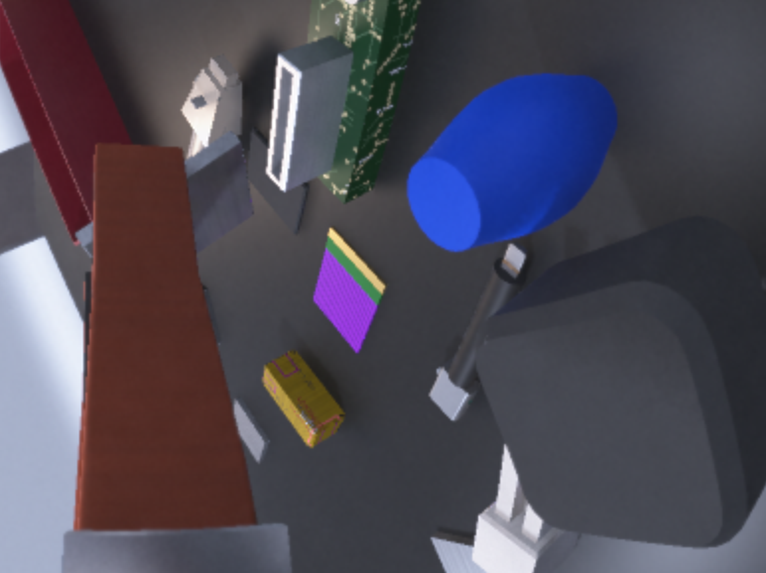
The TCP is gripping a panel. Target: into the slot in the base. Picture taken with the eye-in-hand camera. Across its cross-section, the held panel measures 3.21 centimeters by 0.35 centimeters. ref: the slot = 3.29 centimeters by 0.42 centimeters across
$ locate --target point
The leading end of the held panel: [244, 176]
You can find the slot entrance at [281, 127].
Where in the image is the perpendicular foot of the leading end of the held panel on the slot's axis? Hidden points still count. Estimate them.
[227, 149]
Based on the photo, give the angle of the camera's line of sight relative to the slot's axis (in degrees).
60 degrees
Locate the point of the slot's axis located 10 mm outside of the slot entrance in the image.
[245, 142]
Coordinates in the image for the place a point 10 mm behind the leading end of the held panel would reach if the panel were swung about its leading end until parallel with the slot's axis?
[204, 193]
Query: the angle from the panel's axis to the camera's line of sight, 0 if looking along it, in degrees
77 degrees
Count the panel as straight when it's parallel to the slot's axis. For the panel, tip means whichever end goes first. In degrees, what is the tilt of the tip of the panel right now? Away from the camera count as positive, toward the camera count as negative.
-11°
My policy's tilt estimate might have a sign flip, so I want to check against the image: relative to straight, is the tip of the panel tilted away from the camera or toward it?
The tip is tilted toward the camera.
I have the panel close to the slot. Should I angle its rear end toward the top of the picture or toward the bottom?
Top
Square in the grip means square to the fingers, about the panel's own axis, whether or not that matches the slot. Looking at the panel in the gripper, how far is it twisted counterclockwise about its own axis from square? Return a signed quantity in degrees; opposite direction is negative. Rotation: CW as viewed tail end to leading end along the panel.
1
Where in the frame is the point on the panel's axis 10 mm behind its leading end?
[206, 201]
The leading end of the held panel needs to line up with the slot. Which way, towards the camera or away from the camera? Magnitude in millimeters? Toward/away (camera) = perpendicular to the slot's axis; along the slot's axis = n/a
away, 2.6 mm
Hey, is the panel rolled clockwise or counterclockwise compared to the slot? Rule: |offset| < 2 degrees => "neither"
clockwise
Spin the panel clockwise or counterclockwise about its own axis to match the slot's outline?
counterclockwise
